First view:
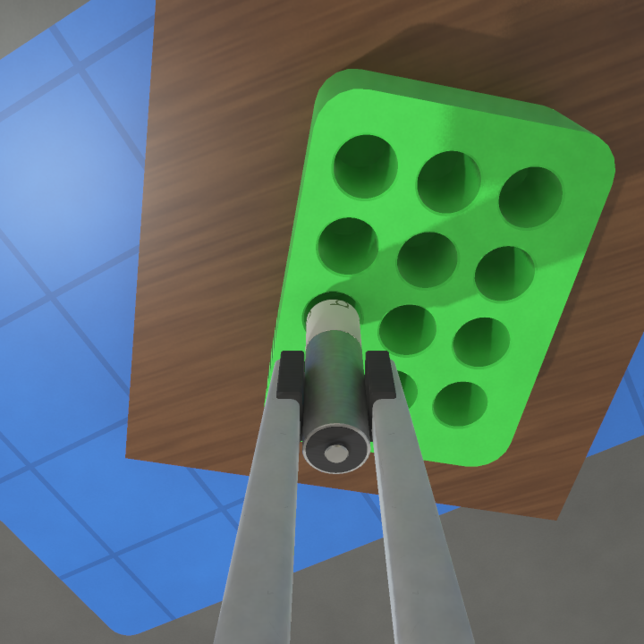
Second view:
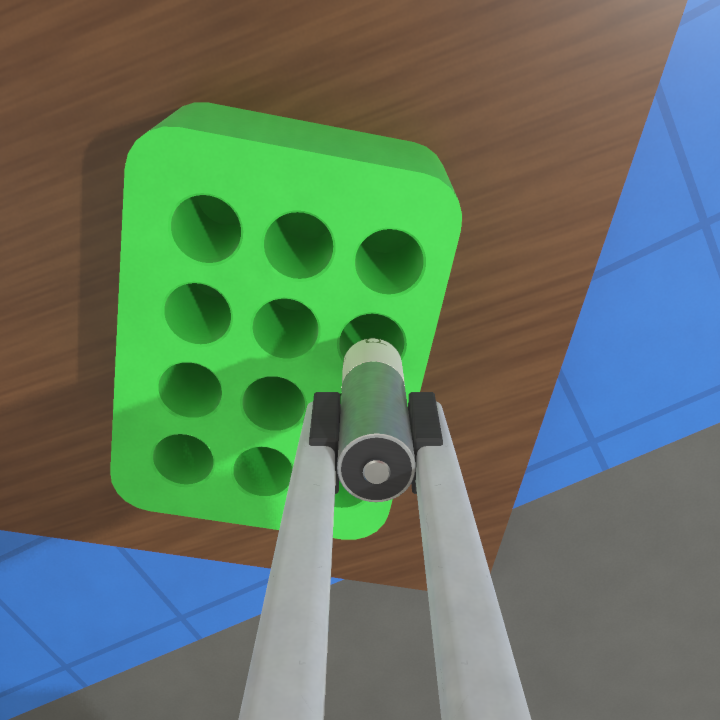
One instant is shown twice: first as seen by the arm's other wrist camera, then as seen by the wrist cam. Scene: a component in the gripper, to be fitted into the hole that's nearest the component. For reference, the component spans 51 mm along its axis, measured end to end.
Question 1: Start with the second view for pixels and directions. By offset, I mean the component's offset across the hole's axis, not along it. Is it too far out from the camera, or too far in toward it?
Too far out from the camera, 3 mm.

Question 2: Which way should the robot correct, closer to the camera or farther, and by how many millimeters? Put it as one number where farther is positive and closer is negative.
-3 mm

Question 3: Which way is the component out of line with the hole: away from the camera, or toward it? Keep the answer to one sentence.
It is out of line away from the camera.

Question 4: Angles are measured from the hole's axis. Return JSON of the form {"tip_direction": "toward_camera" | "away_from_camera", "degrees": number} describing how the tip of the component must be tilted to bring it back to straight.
{"tip_direction": "toward_camera", "degrees": 4.9}

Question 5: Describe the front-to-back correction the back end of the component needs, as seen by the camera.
Leaning away from the camera

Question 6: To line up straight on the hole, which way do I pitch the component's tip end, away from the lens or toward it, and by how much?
Toward the lens, 4.9°
